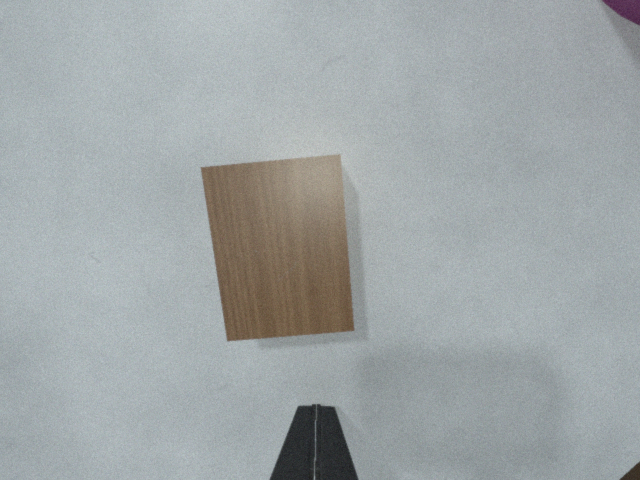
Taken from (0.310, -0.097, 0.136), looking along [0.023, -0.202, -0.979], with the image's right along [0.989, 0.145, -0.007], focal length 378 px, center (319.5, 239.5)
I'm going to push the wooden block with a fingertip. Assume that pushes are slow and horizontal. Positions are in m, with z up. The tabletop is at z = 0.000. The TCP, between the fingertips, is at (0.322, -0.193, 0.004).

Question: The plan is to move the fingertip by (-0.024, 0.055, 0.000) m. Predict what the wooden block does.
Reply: It slides, and turns clockwise by about 10° (seen from above).

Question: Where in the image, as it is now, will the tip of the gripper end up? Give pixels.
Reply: (271, 272)

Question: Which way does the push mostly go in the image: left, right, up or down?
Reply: up

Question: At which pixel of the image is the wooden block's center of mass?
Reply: (284, 244)

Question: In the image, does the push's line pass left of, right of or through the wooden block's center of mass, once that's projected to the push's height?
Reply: Left of it

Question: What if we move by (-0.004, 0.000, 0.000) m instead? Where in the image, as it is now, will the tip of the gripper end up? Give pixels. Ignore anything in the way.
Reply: (305, 412)

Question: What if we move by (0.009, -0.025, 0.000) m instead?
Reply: (330, 469)

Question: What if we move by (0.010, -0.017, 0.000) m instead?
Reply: (335, 455)
